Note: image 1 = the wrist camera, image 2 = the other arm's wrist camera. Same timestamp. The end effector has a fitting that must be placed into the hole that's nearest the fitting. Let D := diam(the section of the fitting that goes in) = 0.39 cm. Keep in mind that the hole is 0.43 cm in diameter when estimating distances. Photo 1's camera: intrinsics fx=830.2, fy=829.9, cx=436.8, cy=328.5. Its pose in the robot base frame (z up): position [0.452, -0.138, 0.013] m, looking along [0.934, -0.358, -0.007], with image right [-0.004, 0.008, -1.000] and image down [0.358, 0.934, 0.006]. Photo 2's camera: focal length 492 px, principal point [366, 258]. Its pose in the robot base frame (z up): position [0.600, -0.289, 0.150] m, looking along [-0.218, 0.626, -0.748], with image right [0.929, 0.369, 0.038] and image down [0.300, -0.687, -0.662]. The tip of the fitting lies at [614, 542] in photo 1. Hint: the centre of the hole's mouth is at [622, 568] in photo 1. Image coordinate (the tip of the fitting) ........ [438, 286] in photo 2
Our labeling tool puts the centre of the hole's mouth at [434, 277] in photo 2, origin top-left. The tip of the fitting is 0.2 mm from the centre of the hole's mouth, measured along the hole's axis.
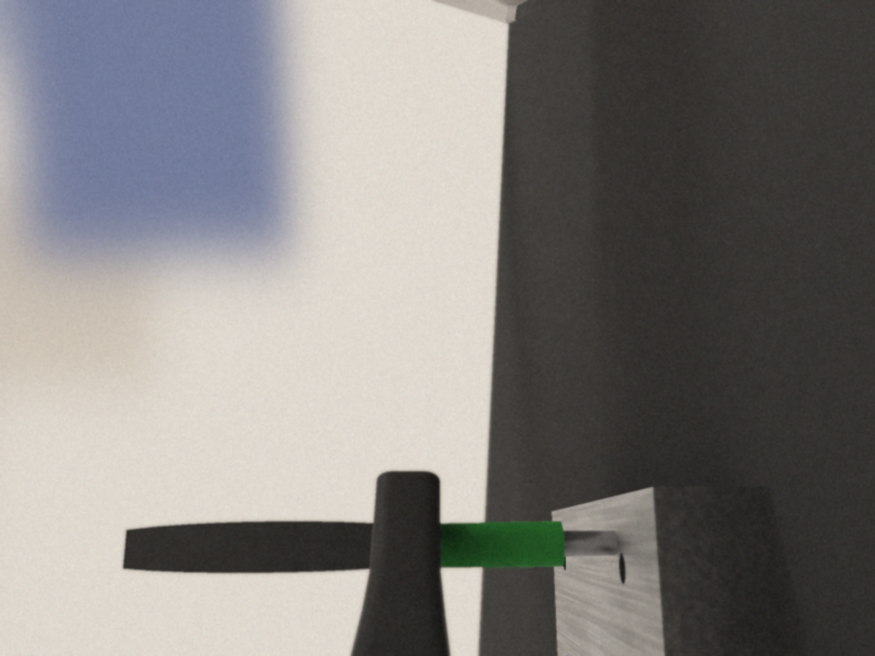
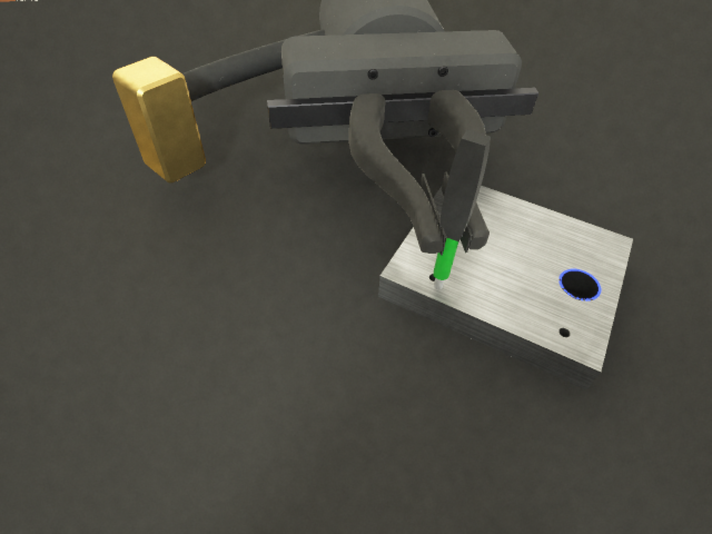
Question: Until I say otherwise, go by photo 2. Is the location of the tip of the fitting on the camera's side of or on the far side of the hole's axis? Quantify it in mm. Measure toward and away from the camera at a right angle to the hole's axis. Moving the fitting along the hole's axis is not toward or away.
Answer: camera's side, 4.5 mm
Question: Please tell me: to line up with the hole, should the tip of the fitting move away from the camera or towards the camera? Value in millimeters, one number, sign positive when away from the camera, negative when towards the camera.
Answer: 4.5
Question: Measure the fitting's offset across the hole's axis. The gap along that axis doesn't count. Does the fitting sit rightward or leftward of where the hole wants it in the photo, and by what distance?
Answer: Rightward, 2.5 mm
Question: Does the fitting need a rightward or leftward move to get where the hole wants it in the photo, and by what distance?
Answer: Leftward, 2.5 mm
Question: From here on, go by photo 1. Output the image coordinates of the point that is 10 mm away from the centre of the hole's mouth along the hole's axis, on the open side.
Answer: [556, 569]
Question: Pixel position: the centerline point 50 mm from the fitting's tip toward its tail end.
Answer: [297, 547]
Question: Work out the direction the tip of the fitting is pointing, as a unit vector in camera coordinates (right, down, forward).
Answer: [1.00, -0.02, 0.00]
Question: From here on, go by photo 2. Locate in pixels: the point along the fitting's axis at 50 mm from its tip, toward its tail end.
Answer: [460, 199]
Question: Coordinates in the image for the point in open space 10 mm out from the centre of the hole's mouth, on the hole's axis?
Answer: [437, 262]
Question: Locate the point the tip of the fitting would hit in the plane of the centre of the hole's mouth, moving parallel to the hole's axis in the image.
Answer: [438, 286]
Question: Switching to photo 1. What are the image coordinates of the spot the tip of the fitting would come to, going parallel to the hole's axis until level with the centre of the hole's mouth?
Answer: [615, 542]
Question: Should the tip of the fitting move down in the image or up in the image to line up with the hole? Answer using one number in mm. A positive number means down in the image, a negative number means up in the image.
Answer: 3.9
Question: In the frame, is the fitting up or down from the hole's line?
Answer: It's up from the line in the frame.
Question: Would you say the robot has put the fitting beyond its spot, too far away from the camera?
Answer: Yes
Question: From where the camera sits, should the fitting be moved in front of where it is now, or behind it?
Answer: in front
